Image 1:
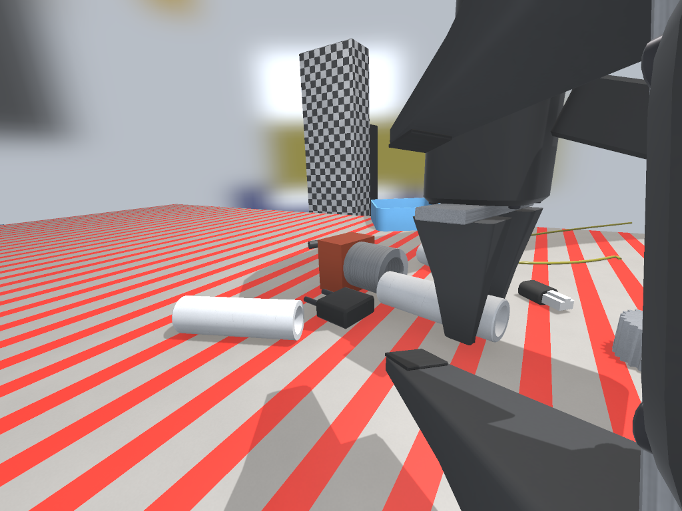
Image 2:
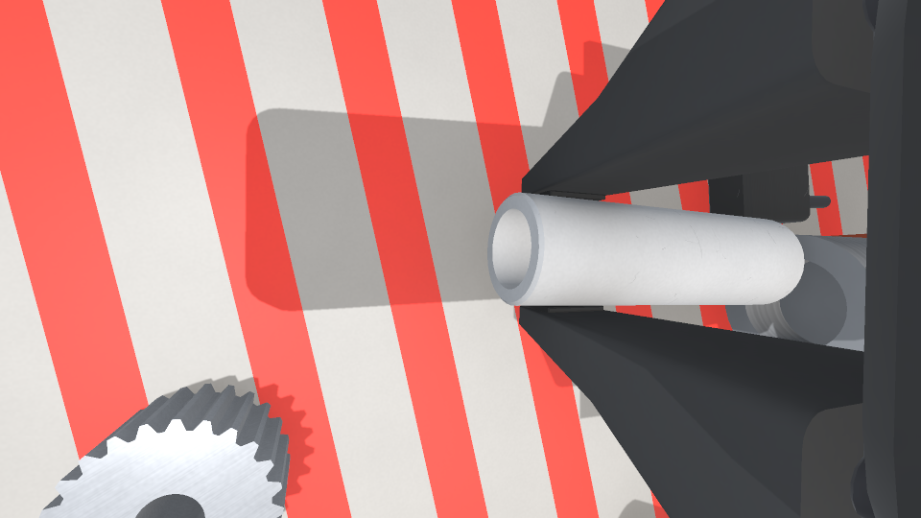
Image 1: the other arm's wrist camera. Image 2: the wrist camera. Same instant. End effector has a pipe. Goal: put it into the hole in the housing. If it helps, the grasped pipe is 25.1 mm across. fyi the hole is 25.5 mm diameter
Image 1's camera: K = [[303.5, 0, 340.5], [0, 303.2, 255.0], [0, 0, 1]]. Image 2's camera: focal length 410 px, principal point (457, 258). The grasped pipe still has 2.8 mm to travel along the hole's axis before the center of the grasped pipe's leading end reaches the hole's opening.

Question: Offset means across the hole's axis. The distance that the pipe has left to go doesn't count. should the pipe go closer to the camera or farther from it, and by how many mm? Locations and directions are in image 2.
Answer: closer to the camera, 7.0 mm
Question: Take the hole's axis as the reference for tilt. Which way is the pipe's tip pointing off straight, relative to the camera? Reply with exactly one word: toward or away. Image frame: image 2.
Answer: away
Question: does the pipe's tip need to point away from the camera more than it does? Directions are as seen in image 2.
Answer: no
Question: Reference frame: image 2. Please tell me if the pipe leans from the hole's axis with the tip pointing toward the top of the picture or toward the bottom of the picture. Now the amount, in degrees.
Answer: 1° down
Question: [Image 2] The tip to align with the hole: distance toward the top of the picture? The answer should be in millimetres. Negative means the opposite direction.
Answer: -12.1
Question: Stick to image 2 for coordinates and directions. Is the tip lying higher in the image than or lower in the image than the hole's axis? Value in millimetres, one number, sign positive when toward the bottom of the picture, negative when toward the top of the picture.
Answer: -12.1
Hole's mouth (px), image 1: (394, 273)
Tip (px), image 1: (387, 287)
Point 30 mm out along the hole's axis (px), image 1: (428, 282)
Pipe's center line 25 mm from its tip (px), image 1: (416, 295)
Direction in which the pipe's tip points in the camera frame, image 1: [-0.68, -0.16, 0.72]
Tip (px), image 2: (755, 261)
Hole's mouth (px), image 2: (790, 304)
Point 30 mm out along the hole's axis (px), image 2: (710, 306)
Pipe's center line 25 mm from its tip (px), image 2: (692, 258)
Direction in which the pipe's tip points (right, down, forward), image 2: [0.93, 0.04, 0.36]
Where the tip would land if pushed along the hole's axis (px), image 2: (761, 261)
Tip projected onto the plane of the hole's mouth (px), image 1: (384, 286)
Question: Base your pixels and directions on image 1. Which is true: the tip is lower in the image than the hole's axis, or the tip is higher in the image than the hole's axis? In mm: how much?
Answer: 11.9 mm lower
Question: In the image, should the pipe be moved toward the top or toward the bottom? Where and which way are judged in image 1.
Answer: Top
